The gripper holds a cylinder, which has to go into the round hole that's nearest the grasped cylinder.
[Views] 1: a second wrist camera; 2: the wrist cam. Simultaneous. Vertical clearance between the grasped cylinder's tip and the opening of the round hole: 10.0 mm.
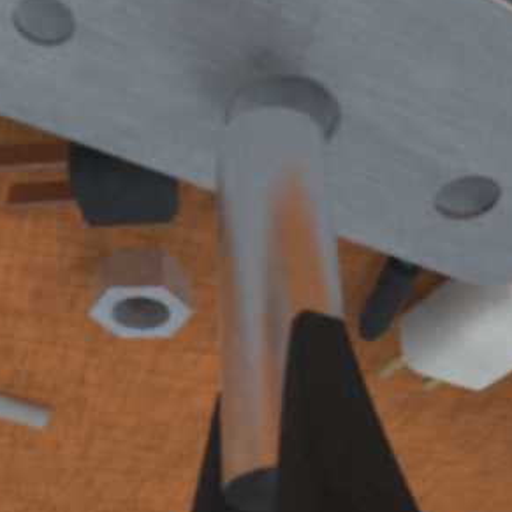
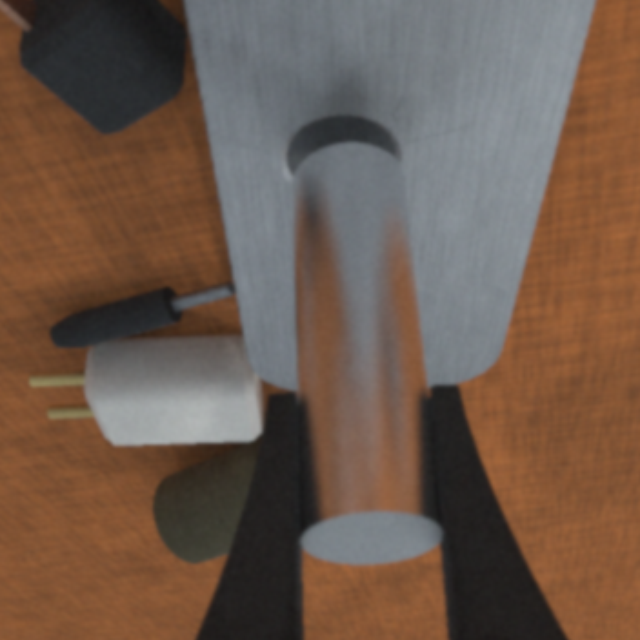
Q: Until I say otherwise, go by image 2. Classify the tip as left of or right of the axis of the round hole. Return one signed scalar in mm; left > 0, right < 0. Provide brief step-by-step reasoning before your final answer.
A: Tip at (348, 185), round hole at (341, 161)
Gap along the axis ≈ 10.0 mm
Pushed straight in, it lands at (346, 145)
Its miss has a component of 6.3 px right
Scale that way ≈ 5.28 px/mm
Offset = 6.3 / 5.28 = 1.2 mm
So: -1.2
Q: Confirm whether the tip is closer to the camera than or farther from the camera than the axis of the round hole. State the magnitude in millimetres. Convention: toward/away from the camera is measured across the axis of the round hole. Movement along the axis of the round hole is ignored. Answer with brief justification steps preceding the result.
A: Image 2: tip at (348, 185), round hole at (341, 161)
Image 1: tip at (270, 148), round hole at (282, 121)
Let g be the gap along the axis, d the offset away from image 2's camera, and s the offset to the right in image 2
s ≈ 1.2 mm
In image 2 it looks 4.3 mm out along the axis: 0.71 g + 0.71 d = 4.3
In image 1 it looks -2.7 mm across the axis (right is positive): 0.84 d + 0.54 s = -2.7
Solving: g = 10.0 mm, d = -4.0 mm
So: 4.0 mm closer
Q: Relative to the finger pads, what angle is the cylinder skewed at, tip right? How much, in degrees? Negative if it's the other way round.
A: -1
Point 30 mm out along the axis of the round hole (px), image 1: (291, 242)
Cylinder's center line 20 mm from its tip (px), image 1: (275, 232)
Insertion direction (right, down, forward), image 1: [-0.03, -0.88, 0.48]
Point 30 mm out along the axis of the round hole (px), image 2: (347, 287)
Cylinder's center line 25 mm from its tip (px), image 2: (356, 295)
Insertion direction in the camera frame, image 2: [-0.04, -0.88, 0.47]
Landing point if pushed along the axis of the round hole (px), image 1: (268, 110)
